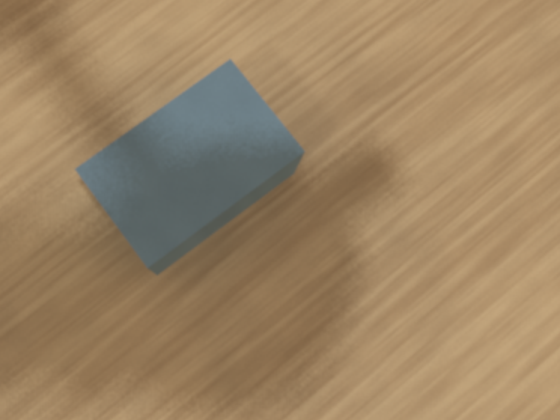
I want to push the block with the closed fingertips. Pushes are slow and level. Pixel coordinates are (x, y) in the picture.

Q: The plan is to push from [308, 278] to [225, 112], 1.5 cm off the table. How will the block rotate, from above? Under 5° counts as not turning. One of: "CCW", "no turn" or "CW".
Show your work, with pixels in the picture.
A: In the picture, it goes mostly up.
The center of mass is at [192, 171].
The push's line passes right of the center of mass.
Pushing up, right of the center of mass, turns it counterclockwise.
Answer: CCW
